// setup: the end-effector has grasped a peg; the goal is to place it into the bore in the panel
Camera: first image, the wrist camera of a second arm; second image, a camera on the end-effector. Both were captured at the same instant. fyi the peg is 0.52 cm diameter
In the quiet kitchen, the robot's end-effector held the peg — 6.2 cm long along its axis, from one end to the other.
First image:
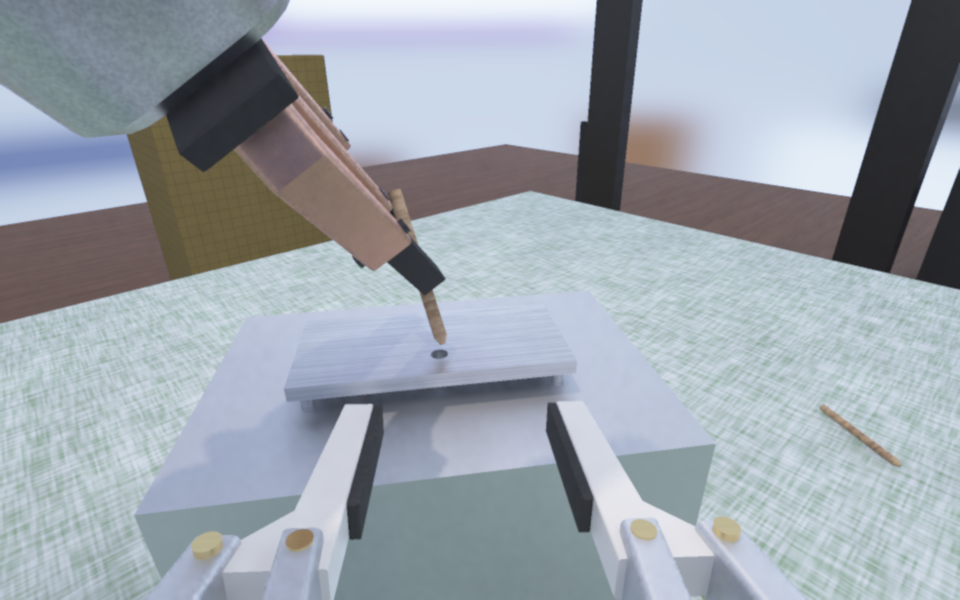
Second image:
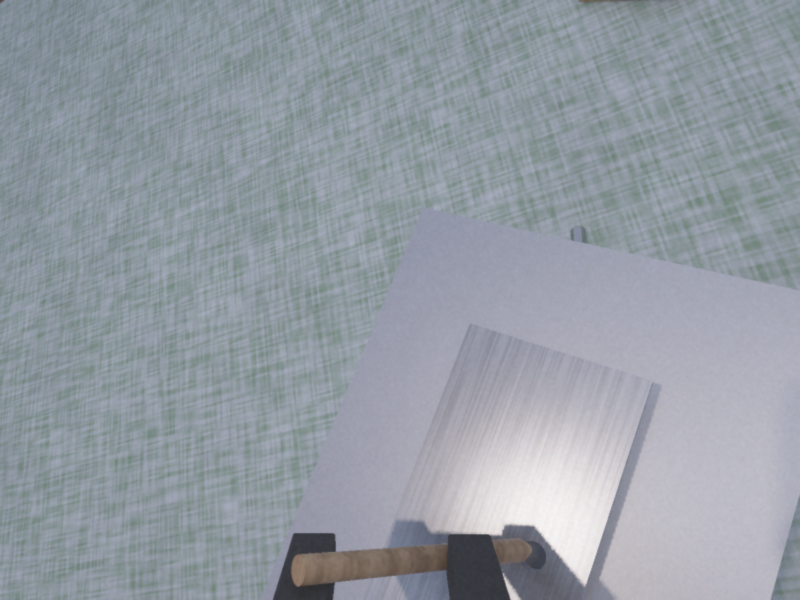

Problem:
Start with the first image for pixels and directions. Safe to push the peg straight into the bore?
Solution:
Not yet. Tilt the peg's rear end 15° to the right and 28° nearer to the camera, pivoting on its tip. Shift the peg 2 mm to the left and 1 mm nearer to the camera. Then guide it straight in.
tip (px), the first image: (442, 344)
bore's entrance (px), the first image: (439, 354)
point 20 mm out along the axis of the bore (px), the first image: (436, 307)
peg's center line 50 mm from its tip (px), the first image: (403, 220)
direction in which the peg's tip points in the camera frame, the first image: [0.30, 0.95, -0.01]
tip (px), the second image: (528, 549)
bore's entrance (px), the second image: (531, 555)
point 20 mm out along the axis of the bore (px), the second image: (515, 562)
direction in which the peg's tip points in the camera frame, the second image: [0.81, 0.18, 0.56]
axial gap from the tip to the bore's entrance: 4 mm
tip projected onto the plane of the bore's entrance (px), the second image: (531, 548)
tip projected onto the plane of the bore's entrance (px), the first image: (443, 352)
